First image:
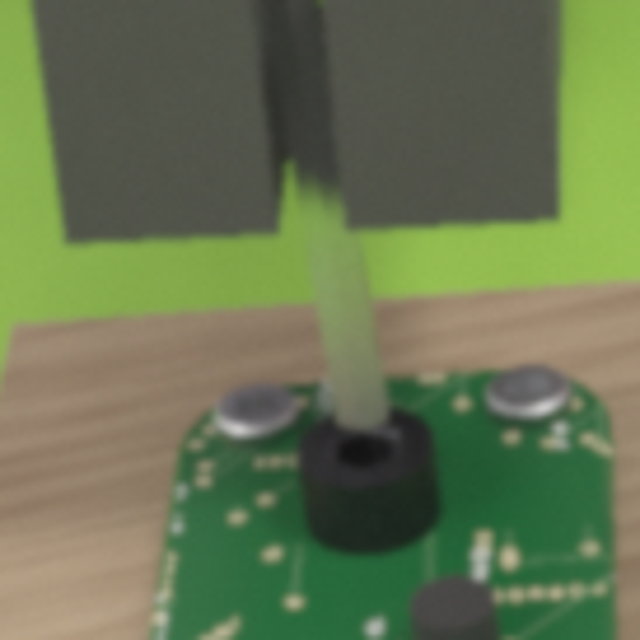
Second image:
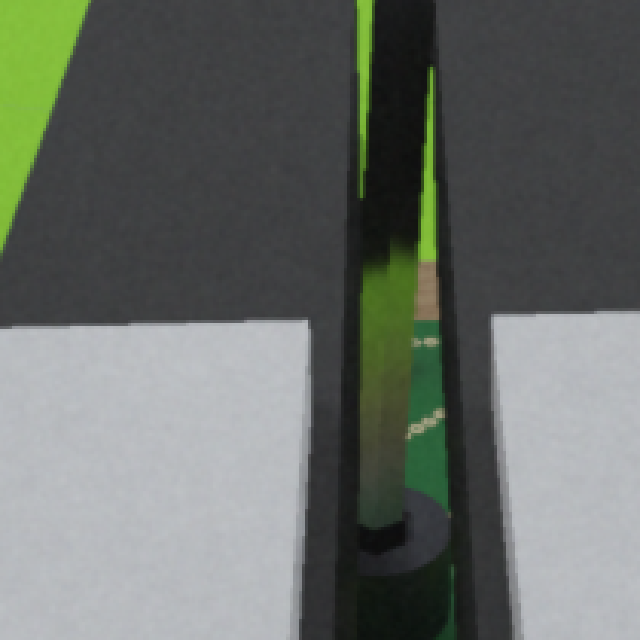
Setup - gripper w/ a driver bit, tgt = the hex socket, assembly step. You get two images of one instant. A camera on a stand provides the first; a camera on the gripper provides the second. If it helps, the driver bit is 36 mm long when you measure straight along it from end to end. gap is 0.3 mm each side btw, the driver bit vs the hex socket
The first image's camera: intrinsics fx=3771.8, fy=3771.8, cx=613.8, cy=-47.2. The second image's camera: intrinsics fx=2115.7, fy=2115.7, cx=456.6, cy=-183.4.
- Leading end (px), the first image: (364, 416)
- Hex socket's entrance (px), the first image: (365, 445)
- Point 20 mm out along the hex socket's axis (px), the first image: (331, 182)
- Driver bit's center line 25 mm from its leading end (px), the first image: (304, 75)
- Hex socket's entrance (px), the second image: (374, 527)
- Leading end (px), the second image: (374, 512)
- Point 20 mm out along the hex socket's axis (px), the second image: (375, 220)
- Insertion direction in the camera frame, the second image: [-0.01, 0.96, 0.28]
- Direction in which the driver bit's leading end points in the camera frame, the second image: [-0.06, 0.94, 0.33]
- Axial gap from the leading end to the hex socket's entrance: 2 mm
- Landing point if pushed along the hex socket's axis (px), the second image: (373, 536)
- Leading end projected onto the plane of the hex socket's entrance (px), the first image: (366, 437)
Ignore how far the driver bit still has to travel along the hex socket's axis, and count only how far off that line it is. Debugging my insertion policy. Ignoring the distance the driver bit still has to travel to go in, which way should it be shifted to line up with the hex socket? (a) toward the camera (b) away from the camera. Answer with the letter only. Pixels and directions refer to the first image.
a
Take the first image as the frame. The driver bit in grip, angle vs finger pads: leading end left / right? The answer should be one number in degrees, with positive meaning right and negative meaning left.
4
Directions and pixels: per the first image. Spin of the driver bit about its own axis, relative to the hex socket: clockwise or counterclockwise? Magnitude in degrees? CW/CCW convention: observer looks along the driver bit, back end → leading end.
Clockwise, 1°
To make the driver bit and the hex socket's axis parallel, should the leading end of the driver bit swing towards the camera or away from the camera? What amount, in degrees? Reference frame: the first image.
Away, 3°
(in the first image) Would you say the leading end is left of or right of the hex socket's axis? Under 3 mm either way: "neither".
neither
